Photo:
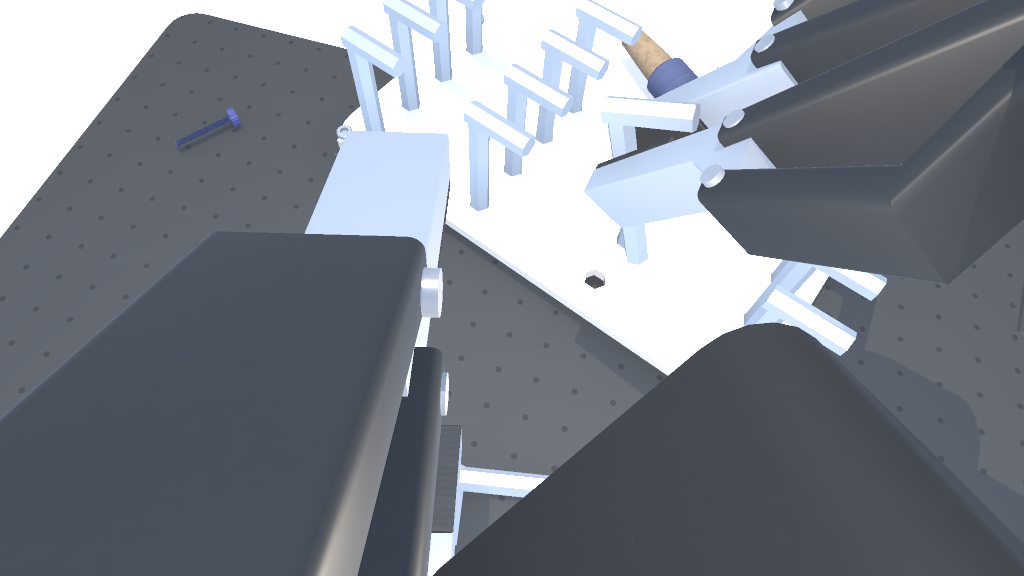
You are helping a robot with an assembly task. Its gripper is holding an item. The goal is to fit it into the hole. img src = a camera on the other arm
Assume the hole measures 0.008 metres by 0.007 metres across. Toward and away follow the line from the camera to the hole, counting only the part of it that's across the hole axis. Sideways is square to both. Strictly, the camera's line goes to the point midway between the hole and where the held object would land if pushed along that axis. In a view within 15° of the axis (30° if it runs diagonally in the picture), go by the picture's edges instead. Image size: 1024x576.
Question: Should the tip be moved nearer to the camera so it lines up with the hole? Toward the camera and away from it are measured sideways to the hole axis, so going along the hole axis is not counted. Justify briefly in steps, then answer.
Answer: Tip at [636, 257], hole at [595, 279]
Gap along the axis ≈ 25.9 mm
Pushed straight in, it lands at [621, 295]
Its miss has a component of 6.5 px nearer to the camera
Scale that way ≈ 2.51 px/mm
Offset = 6.5 / 2.51 = 2.6 mm
Answer: No
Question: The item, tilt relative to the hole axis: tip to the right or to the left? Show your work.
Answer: Tip at [636, 257]
50 mm back along its center line: [621, 126]
If it were straight, that would be at [679, 153]
The difference has a component of 64.5 px to the left
At about 4.06 px/mm, that's 64.5 / 4.06 = 15.9 mm
Its top leans asin(15.9 / 50) = 19° that way, so its tip points to the right
Answer: Right
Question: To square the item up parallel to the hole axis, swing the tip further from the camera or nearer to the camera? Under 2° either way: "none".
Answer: Further
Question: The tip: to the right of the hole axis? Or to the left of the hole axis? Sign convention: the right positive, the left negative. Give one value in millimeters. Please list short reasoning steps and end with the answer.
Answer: Tip at [636, 257], hole at [595, 279]
Gap along the axis ≈ 25.9 mm
Pushed straight in, it lands at [621, 295]
Its miss has a component of 30.0 px to the right
Scale that way ≈ 2.91 px/mm
Offset = 30.0 / 2.91 = 10.3 mm
Answer: 10.3
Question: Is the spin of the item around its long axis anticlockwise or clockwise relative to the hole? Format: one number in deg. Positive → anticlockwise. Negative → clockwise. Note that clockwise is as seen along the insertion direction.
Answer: 12
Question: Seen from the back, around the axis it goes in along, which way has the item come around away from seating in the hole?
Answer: Counterclockwise
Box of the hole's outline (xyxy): [585, 269, 605, 288]
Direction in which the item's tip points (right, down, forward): [0.23, 0.64, 0.74]
